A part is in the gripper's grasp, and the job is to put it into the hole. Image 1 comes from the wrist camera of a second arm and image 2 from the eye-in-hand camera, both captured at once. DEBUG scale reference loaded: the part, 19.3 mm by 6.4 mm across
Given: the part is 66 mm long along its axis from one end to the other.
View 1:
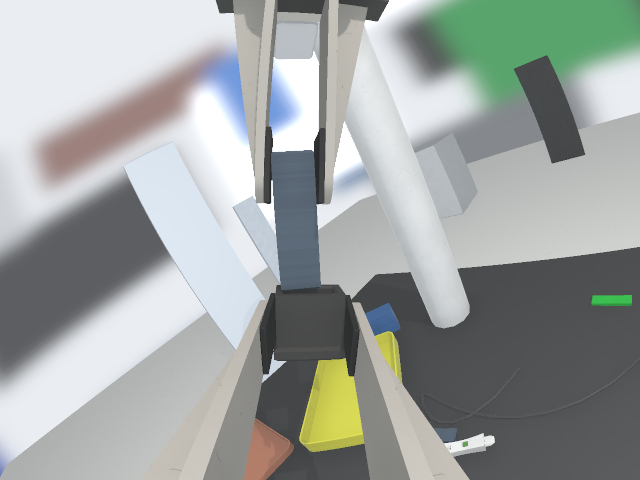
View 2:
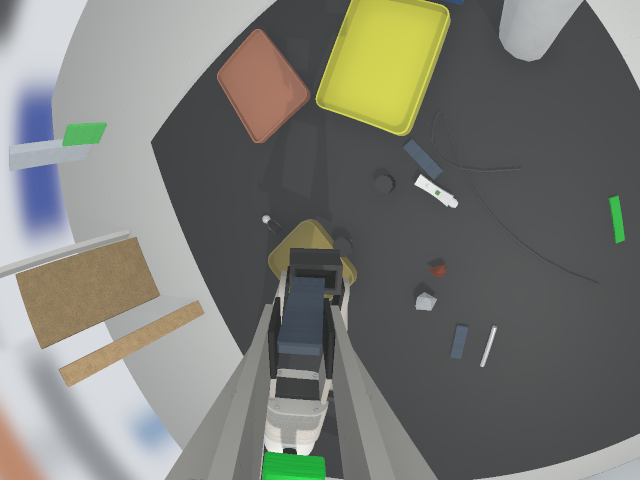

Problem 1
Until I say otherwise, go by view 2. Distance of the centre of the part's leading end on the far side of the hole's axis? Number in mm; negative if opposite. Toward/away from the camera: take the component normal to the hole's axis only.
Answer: 0.3
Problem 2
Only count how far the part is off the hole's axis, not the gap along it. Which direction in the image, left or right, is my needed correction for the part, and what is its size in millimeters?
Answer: Right, 4.2 mm
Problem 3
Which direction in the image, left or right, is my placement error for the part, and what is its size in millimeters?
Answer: Left, 4.2 mm
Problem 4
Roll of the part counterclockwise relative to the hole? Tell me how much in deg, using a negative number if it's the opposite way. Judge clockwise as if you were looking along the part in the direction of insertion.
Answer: 0.8
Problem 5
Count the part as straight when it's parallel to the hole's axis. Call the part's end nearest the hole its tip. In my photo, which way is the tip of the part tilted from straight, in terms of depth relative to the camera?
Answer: Toward the camera
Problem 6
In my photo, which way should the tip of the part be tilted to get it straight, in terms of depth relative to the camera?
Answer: Away from the camera
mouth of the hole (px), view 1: (309, 289)
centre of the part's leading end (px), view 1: (300, 288)
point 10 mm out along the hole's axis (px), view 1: (309, 270)
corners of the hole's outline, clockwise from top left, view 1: (284, 286), (331, 286), (335, 292), (284, 293)
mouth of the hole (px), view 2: (315, 279)
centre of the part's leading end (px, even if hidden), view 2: (309, 281)
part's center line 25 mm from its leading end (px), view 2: (306, 302)
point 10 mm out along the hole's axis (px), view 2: (316, 285)
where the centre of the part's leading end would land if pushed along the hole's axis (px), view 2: (309, 280)
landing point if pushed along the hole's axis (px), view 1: (300, 290)
